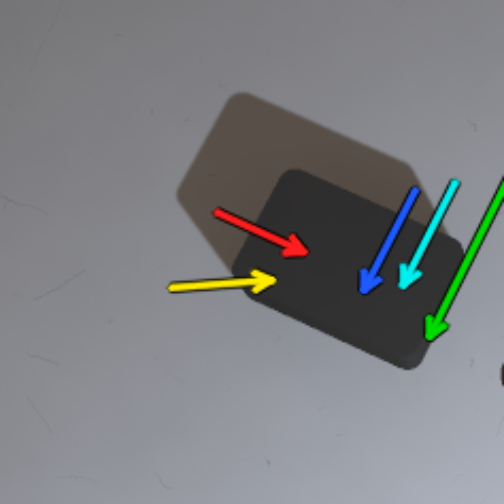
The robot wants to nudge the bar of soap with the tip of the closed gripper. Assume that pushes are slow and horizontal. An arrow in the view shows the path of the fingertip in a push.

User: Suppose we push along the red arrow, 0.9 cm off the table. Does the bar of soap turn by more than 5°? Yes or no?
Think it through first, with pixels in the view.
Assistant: The push goes from (217, 212) to (304, 252).
In the view, it goes mostly right.
The center of mass is at (351, 269).
The push's line passes through the center of mass.
Pushing right, through the center of mass, slides it with almost no turn.
Answer: No
